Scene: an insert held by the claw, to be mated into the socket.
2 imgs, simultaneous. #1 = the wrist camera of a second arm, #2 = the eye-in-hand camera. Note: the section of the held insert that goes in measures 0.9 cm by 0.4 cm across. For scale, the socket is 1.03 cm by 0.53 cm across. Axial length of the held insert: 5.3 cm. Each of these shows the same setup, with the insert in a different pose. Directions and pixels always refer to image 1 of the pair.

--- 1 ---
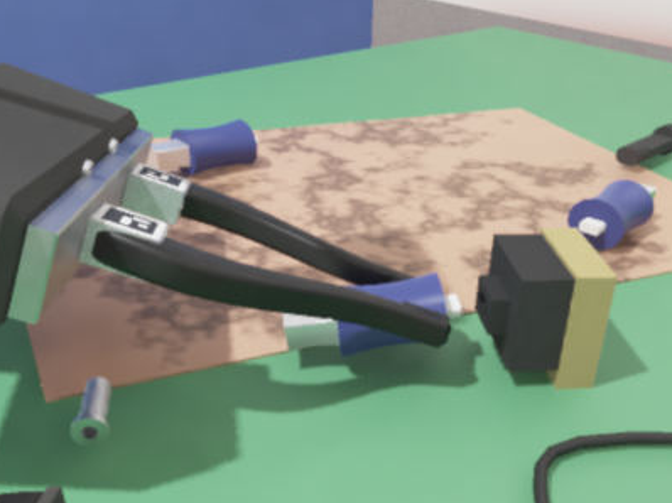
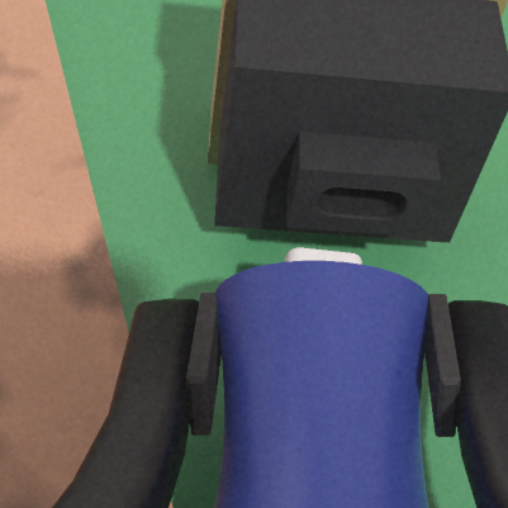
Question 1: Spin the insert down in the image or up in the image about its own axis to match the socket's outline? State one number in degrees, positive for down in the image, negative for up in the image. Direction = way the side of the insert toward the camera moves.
-3.4

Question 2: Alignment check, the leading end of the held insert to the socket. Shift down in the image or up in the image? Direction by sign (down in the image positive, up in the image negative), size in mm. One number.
0.0

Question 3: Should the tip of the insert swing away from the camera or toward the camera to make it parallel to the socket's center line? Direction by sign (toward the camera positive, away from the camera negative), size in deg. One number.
-3.8

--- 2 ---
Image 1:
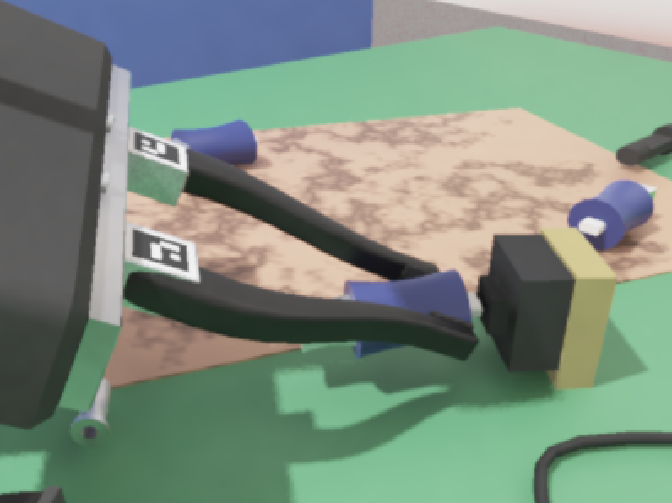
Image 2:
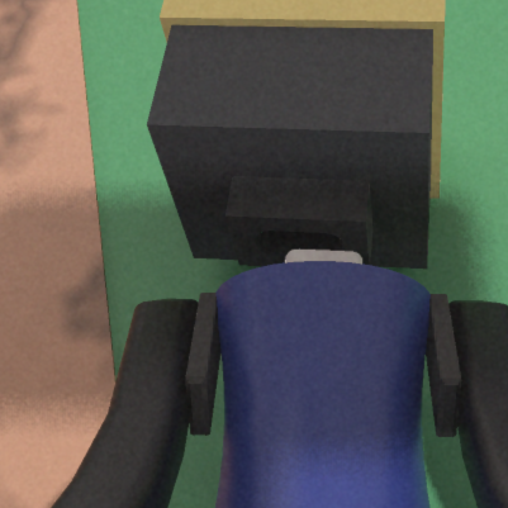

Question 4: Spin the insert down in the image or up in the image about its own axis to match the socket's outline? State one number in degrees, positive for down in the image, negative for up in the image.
-9.3

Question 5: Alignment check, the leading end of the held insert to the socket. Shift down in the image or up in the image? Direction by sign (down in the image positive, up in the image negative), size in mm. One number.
0.2

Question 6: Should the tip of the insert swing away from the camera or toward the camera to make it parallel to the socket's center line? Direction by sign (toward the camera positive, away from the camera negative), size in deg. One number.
2.9

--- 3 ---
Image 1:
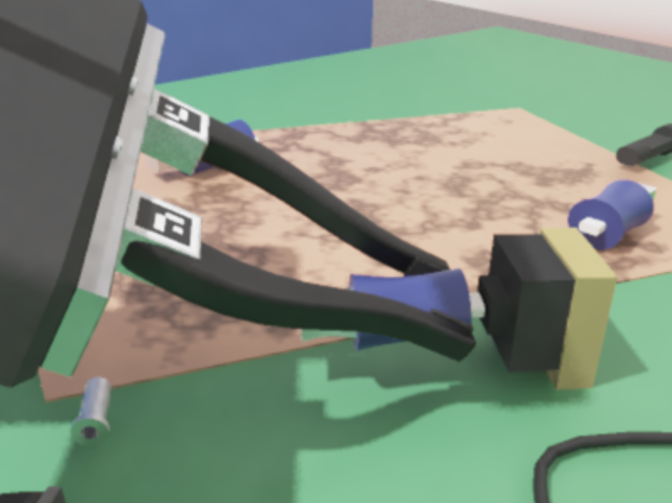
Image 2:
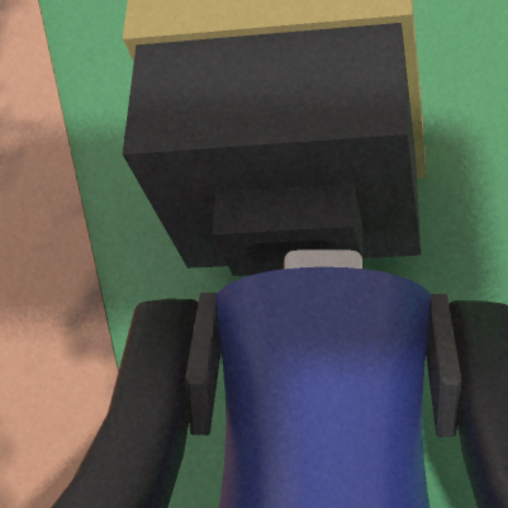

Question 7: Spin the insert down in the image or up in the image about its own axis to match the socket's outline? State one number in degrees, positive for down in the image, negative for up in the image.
-7.6

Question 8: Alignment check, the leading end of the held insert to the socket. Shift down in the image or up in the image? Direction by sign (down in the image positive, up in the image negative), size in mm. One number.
0.1

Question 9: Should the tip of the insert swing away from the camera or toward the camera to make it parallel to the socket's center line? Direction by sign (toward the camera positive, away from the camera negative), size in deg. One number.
-1.0

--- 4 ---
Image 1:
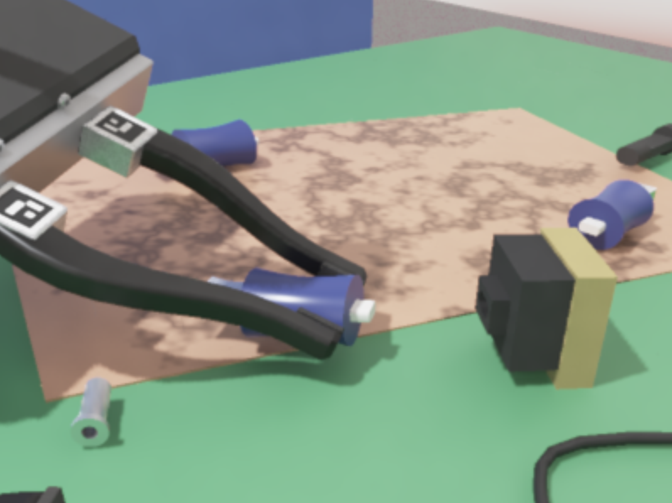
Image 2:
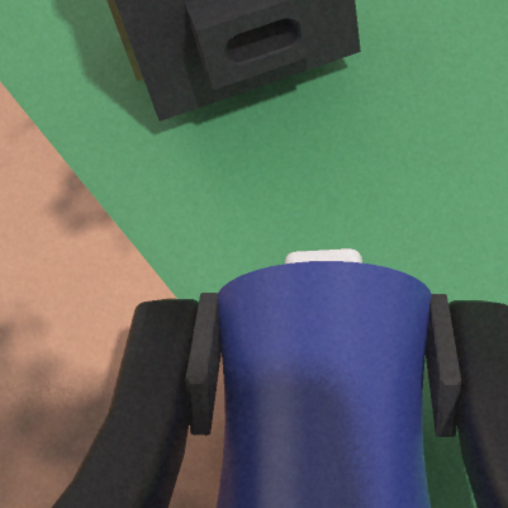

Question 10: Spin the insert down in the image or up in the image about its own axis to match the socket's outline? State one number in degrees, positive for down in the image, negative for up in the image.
2.3

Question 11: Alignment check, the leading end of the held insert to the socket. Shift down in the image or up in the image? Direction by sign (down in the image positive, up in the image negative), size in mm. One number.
-1.3

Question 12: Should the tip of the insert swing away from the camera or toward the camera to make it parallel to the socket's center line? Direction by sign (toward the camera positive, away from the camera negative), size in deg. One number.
-20.7

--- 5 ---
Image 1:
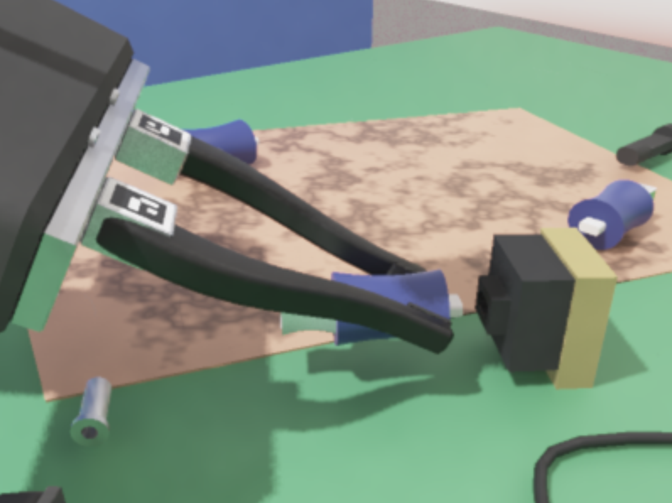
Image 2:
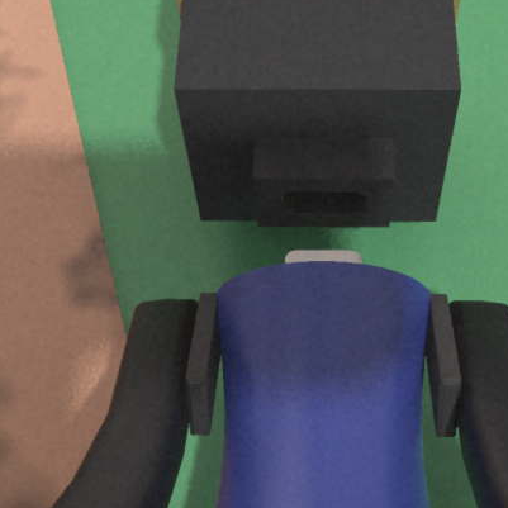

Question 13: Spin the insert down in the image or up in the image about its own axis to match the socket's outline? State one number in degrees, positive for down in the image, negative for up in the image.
0.0

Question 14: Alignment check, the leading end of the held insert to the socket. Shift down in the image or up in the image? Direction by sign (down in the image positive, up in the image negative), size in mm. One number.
0.0

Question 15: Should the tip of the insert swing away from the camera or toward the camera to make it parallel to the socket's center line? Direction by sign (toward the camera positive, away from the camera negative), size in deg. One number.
0.0
